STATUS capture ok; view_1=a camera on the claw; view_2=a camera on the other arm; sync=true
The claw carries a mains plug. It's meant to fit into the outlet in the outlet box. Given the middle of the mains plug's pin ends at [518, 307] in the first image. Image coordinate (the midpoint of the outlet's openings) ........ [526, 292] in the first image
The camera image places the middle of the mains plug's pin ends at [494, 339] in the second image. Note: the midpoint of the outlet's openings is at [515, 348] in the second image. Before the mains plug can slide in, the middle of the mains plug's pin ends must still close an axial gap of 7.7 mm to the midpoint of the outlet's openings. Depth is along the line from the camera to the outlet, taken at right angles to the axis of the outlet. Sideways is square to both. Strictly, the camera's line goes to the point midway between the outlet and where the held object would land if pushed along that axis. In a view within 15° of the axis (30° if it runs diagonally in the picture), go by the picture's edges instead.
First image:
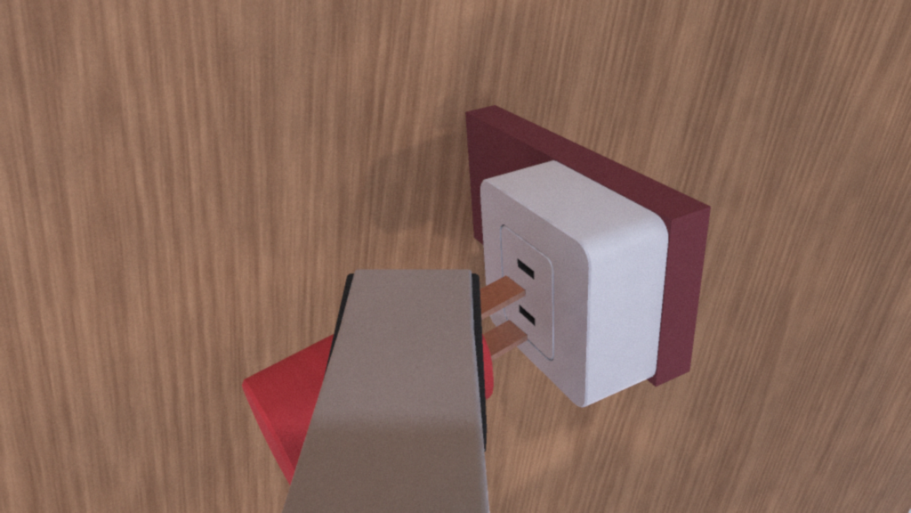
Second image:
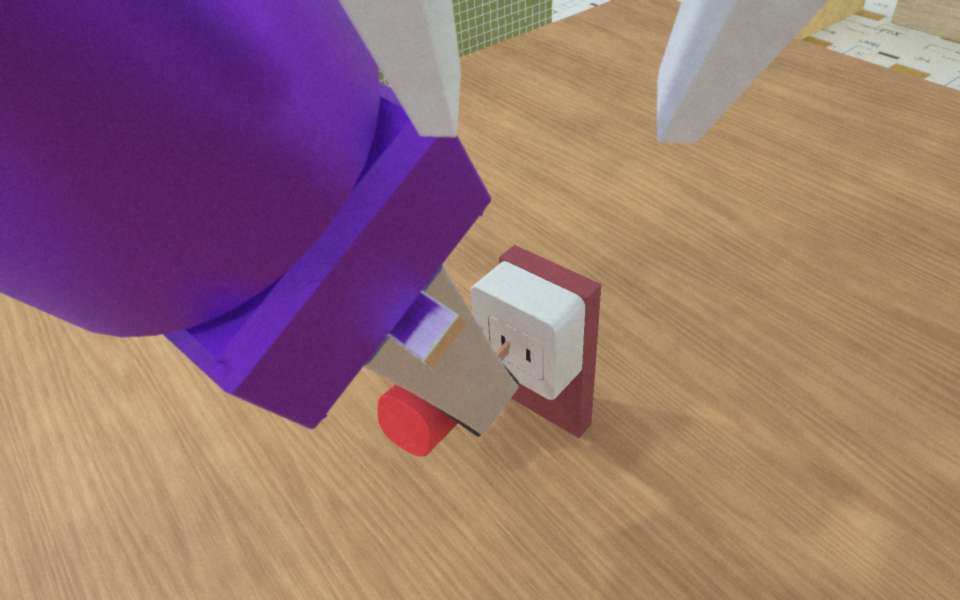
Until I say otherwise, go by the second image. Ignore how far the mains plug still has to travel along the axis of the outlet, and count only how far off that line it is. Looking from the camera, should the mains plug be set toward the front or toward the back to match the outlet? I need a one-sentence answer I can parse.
It should be set toward the back.

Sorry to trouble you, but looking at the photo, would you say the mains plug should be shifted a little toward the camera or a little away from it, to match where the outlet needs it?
away

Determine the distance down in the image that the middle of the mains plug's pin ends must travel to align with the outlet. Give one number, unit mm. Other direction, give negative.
8

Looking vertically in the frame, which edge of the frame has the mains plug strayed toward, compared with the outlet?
The top edge

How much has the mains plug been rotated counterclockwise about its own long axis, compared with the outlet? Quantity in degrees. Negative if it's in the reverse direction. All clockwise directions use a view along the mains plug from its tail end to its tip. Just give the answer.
-6

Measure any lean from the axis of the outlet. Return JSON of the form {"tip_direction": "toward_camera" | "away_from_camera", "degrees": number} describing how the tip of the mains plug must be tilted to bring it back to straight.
{"tip_direction": "toward_camera", "degrees": 8}

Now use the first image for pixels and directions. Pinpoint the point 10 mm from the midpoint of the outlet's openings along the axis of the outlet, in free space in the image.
[488, 306]

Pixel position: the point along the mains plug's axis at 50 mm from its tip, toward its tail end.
[304, 427]

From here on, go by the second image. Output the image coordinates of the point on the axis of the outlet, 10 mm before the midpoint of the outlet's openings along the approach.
[500, 363]

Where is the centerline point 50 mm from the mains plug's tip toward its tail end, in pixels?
[414, 416]

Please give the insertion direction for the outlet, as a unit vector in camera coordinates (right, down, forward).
[0.64, -0.55, 0.54]

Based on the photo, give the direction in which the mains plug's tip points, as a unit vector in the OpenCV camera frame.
[0.57, -0.50, 0.66]

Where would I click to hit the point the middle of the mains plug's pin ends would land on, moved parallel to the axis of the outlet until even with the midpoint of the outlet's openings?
[507, 328]

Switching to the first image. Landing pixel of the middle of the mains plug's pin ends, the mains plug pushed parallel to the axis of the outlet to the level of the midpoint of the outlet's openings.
[548, 296]

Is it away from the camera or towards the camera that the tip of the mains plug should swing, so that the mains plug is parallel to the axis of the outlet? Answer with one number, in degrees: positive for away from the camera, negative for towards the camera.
-2

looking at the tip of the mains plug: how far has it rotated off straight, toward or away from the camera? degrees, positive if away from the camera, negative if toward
+2°

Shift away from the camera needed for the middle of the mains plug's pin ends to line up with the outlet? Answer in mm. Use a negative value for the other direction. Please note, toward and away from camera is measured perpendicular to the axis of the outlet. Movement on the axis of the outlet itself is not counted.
10

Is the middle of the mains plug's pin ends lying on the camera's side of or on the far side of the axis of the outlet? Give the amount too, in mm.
Camera's side, 10 mm
